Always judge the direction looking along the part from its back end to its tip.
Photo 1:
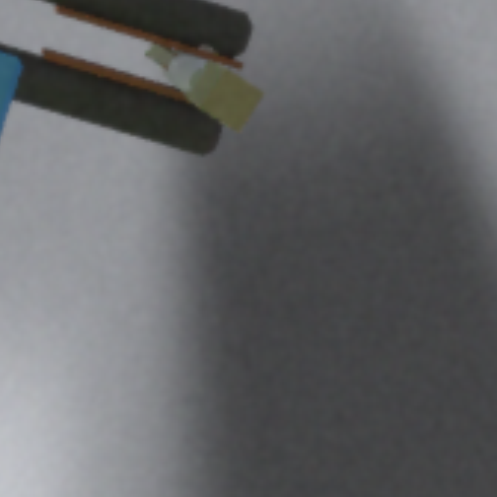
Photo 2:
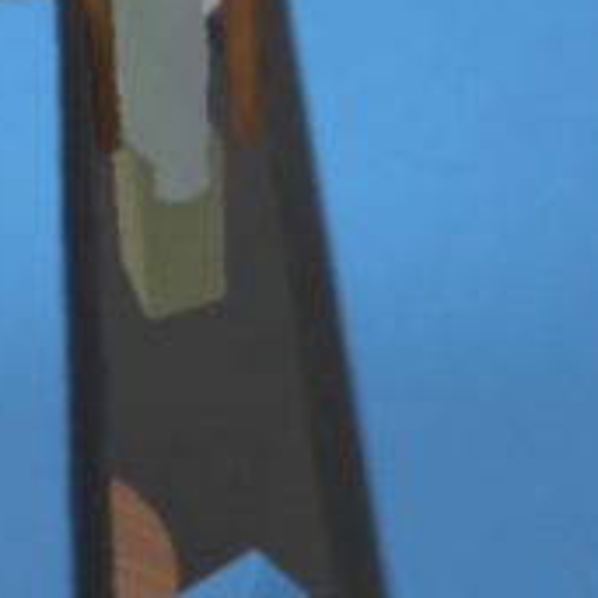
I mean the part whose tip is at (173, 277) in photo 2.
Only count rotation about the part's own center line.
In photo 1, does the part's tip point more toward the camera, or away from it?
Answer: Toward
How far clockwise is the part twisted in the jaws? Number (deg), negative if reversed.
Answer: -16
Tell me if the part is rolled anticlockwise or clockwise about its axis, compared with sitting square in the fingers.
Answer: Anticlockwise
